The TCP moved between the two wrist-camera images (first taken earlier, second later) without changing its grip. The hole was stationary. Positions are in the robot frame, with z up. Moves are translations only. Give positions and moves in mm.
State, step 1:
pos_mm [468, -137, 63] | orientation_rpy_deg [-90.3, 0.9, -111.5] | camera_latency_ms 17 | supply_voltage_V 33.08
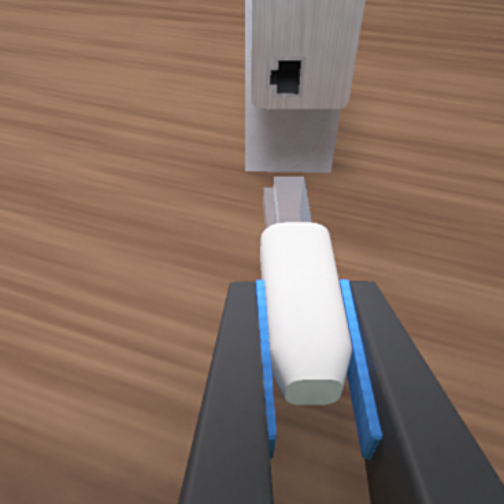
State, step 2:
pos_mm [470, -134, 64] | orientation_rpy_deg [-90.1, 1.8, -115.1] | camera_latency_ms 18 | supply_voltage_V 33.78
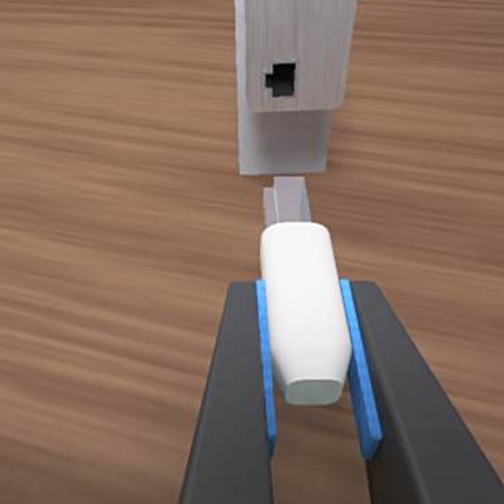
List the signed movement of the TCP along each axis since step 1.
[2, 3, 1]
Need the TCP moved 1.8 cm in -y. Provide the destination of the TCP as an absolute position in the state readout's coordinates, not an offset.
[470, -152, 64]
